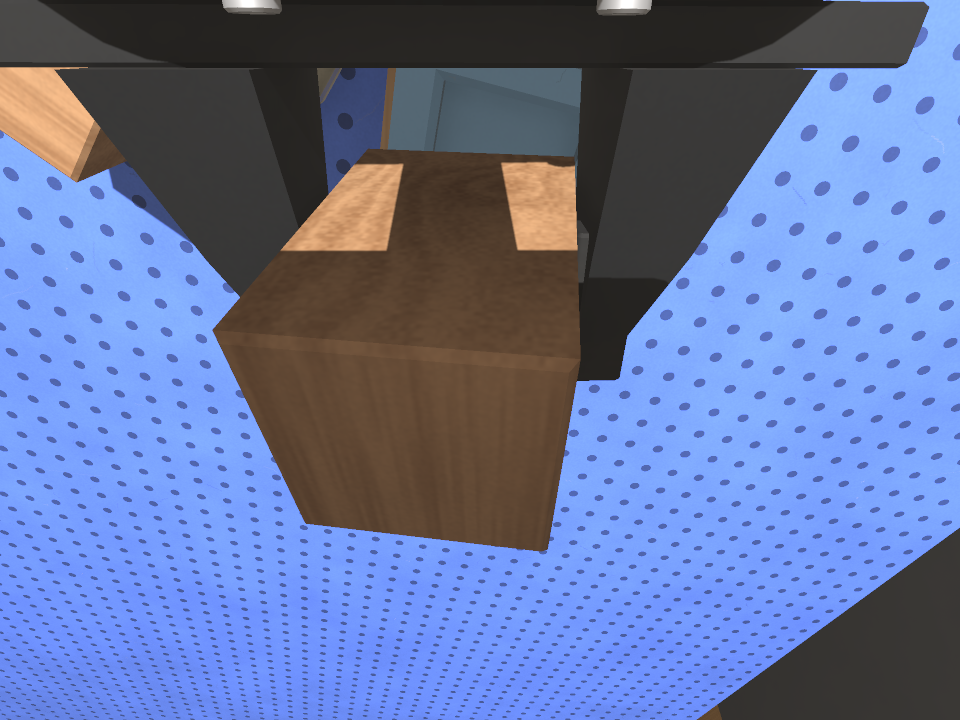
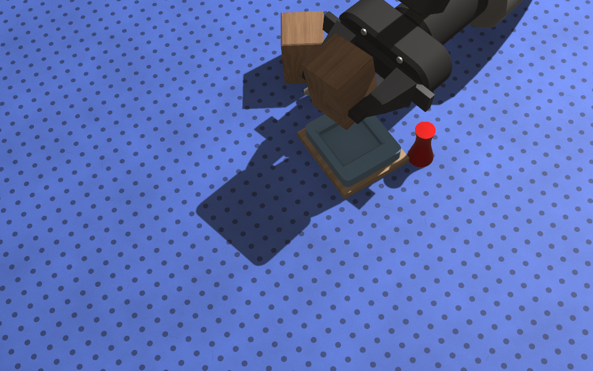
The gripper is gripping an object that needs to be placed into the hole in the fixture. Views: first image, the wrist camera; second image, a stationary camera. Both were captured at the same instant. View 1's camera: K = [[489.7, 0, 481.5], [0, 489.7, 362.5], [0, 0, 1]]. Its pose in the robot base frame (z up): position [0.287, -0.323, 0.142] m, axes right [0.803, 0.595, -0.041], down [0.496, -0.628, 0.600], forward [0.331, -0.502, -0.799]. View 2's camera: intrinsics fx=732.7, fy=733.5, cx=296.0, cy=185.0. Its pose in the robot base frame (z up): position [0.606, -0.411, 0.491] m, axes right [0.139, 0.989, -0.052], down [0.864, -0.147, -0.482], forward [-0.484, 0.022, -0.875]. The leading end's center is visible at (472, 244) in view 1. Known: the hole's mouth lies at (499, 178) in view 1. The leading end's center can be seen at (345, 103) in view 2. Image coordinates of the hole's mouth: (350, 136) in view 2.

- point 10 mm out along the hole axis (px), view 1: (499, 190)
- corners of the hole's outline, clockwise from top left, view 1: (443, 81), (591, 120), (546, 257), (419, 227)
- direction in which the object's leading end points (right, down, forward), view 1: [0.13, -0.67, 0.73]
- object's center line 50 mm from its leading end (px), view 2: (336, 60)
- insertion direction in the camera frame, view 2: [0.05, 0.48, 0.87]
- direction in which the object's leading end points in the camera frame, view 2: [0.18, 0.47, 0.86]
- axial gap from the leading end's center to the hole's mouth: 39.8 mm
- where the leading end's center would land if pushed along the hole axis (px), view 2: (345, 133)
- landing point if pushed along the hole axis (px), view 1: (481, 179)
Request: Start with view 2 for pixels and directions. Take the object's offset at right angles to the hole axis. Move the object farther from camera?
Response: No
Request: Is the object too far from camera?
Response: Yes
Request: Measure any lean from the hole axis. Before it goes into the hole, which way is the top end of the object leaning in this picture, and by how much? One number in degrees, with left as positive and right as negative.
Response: 7°
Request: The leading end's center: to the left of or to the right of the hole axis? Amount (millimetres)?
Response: left, 3.7 mm
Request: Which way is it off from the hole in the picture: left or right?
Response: Left
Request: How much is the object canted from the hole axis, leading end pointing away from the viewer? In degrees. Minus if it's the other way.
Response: 1
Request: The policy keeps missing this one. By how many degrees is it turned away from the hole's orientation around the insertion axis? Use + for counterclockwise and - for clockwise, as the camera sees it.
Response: 13°
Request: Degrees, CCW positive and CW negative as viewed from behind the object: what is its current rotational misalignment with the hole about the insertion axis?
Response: 13°
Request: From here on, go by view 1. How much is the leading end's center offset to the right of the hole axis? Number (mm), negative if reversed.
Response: -4.6
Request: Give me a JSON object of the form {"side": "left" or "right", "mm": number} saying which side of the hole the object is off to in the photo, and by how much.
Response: {"side": "left", "mm": 4.6}
